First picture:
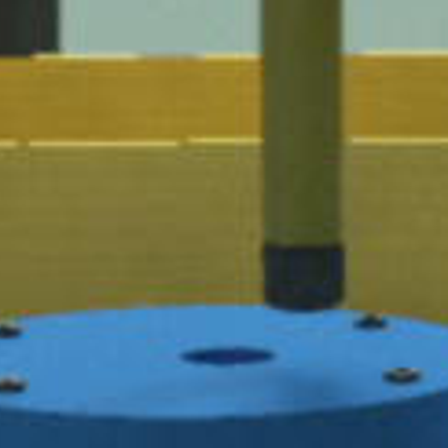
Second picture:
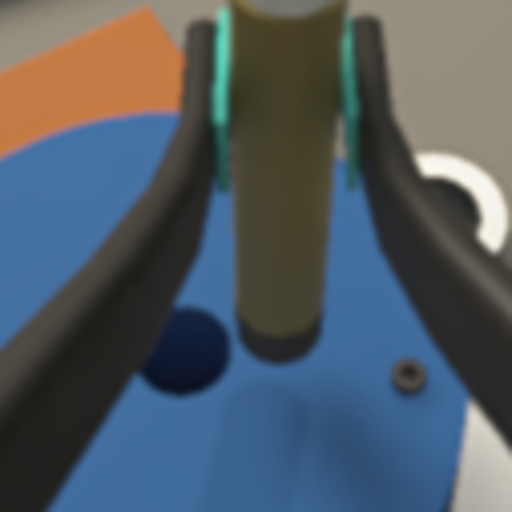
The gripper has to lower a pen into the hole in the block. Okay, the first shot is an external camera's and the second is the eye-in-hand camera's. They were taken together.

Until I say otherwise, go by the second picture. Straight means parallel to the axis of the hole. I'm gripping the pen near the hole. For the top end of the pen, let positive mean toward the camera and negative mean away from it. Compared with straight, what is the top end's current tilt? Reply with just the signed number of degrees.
3

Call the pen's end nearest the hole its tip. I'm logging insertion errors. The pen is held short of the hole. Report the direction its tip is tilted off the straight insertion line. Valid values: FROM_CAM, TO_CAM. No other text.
FROM_CAM

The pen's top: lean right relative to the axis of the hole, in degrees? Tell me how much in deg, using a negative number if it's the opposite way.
2

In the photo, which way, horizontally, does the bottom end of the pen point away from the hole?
Left

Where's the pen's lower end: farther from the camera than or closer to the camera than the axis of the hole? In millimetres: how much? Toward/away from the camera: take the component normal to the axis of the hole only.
Closer, 2.5 mm

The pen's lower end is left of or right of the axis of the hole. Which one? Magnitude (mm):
Right, 12.3 mm
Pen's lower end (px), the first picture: [303, 305]
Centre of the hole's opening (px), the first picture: [227, 356]
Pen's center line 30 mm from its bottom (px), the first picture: [302, 81]
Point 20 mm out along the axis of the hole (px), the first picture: [225, 209]
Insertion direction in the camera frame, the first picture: [0.01, 0.98, 0.20]
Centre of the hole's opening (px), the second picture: [182, 350]
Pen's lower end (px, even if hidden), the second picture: [278, 327]
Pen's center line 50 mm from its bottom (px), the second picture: [285, 105]
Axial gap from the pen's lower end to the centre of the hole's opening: 8.2 mm
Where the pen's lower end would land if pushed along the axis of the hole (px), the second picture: [280, 358]
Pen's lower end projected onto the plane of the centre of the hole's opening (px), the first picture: [304, 365]
